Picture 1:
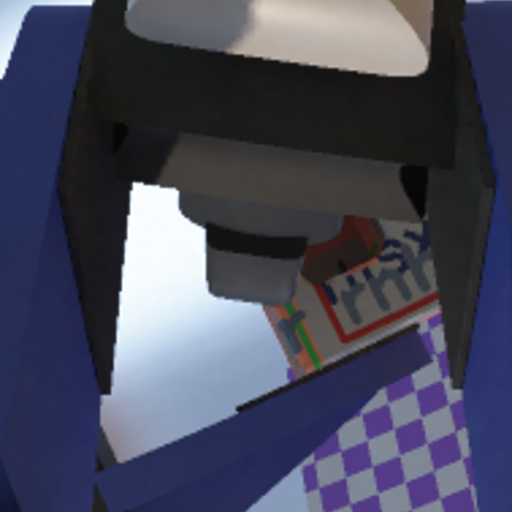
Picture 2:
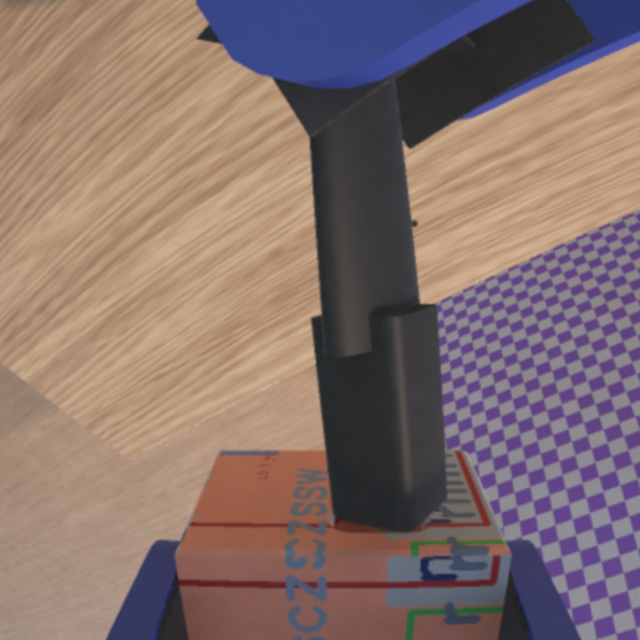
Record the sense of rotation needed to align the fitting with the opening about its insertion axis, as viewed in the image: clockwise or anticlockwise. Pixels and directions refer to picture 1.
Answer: anticlockwise

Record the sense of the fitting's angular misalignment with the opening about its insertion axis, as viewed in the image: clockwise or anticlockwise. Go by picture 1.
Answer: clockwise

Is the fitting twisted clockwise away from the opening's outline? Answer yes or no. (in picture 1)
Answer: Yes

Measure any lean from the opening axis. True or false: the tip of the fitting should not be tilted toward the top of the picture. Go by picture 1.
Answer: False

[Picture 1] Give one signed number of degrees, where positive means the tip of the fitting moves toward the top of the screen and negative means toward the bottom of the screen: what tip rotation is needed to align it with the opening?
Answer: 7

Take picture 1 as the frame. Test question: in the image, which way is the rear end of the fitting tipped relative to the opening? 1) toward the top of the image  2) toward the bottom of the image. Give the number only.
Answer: 1

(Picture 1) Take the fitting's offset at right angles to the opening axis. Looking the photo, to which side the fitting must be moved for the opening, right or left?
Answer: Right

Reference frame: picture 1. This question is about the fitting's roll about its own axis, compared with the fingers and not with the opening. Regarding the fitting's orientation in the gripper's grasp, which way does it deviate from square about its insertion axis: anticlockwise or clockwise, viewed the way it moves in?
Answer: Clockwise

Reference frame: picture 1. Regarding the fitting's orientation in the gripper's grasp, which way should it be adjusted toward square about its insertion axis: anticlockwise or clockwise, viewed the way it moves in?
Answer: Anticlockwise

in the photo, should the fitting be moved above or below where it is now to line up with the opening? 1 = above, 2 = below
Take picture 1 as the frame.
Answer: 1
